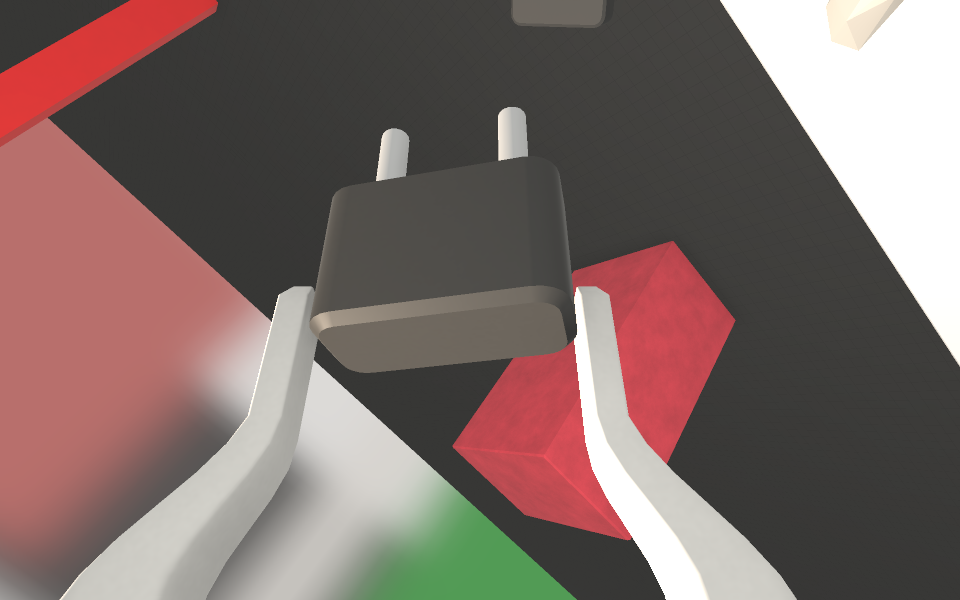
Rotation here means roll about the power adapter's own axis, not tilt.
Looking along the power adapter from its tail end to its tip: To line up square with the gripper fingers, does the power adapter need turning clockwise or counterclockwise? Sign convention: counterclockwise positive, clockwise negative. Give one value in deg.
-13
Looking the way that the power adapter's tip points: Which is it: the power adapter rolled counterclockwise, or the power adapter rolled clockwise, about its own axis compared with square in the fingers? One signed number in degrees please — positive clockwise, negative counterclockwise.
-13
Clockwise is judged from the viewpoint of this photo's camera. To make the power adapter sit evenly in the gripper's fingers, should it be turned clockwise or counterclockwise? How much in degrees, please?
clockwise, 13°
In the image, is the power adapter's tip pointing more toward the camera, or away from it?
away
